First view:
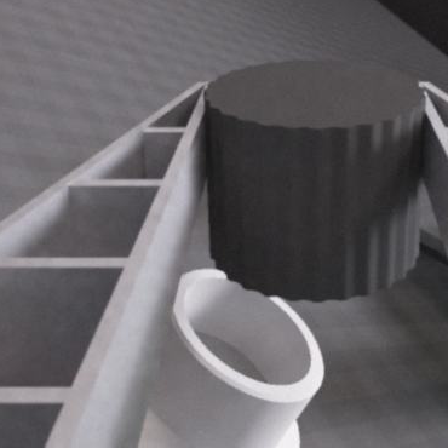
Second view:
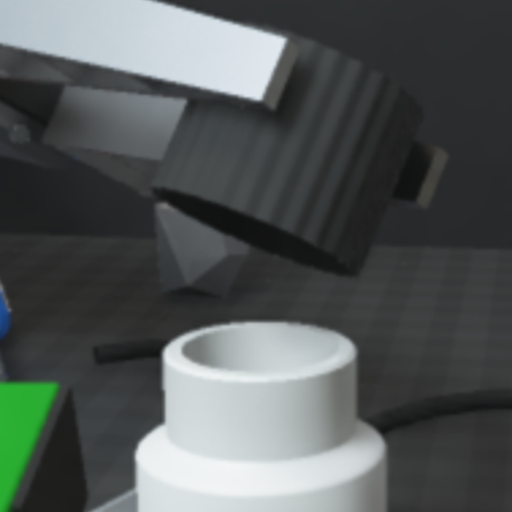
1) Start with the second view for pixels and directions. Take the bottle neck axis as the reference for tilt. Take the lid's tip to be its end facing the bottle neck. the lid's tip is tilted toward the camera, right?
yes
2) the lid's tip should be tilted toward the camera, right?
no
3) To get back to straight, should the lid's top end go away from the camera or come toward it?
Toward
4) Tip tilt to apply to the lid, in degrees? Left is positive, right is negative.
-23°
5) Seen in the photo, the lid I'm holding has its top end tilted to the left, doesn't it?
No
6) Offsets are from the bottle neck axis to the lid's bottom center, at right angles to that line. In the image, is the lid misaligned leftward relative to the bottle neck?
Yes
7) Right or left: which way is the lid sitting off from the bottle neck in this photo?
left
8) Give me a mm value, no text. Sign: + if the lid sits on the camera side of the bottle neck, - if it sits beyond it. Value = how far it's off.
2
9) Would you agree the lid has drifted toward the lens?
Yes
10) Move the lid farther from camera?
Yes
